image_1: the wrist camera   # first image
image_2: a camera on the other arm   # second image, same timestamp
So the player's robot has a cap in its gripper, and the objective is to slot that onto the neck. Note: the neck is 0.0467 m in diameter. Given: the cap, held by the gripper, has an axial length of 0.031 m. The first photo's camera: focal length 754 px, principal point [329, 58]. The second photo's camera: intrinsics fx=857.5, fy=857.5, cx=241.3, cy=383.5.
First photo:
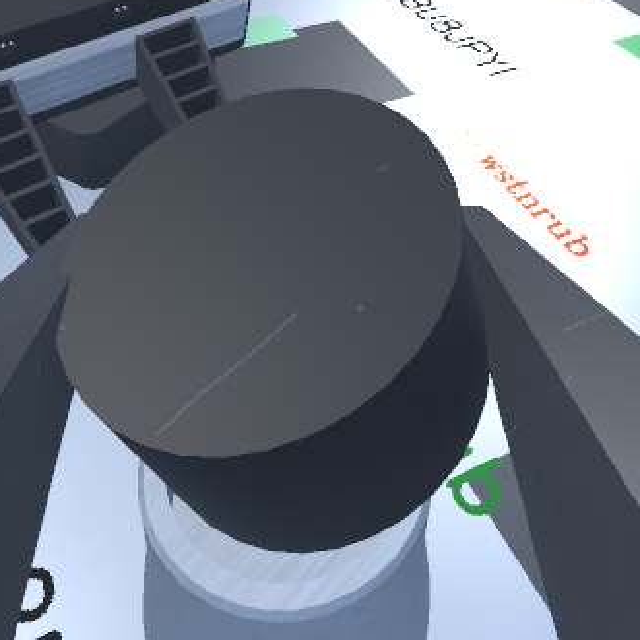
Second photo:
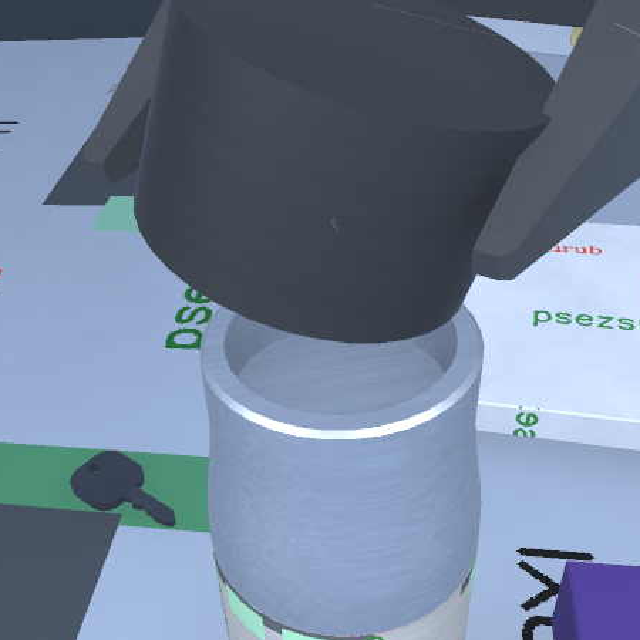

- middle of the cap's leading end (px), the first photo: [315, 354]
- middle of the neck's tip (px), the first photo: [286, 451]
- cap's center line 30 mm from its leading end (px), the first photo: [254, 238]
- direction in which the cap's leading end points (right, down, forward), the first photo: [0.24, 0.73, 0.64]
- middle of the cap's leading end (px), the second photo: [303, 233]
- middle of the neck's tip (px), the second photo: [338, 336]
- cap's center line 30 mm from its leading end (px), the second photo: [368, 37]
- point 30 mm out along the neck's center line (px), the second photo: [335, 170]
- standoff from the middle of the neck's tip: 19.8 mm
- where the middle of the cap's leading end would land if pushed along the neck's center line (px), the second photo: [308, 337]
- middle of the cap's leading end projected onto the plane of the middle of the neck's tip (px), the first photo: [313, 435]
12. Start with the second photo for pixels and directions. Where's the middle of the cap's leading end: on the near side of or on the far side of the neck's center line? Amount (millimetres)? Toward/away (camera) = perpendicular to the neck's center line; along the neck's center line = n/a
0.0 mm
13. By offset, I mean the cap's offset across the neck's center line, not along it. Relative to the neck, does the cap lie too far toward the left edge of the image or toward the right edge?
It lies too far toward the left edge.
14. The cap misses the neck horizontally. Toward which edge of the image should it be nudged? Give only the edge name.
right
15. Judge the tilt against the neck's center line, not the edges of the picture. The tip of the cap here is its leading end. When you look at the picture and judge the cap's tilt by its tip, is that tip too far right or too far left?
The tip is too far left.
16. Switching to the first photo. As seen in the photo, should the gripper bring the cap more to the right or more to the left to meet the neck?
It should bring it more to the left.
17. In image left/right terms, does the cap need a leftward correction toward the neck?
Yes
